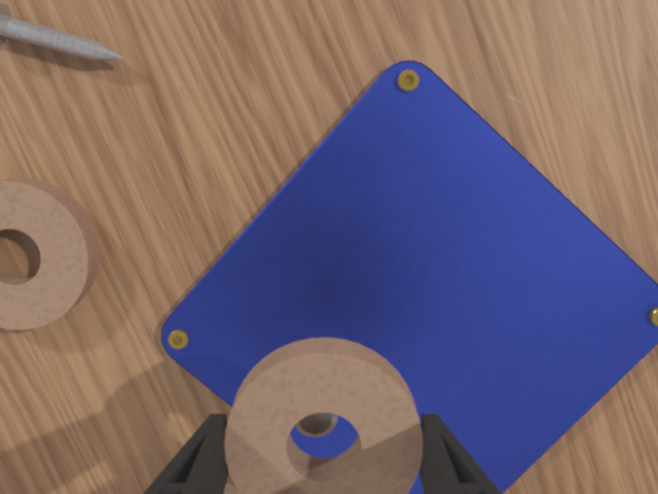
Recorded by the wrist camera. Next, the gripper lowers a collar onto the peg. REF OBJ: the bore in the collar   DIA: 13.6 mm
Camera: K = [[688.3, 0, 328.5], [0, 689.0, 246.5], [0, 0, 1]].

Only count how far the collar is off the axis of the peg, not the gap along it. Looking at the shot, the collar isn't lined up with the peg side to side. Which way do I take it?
Left
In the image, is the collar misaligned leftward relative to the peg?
No
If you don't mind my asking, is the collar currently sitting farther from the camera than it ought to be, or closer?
closer
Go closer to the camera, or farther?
Farther.
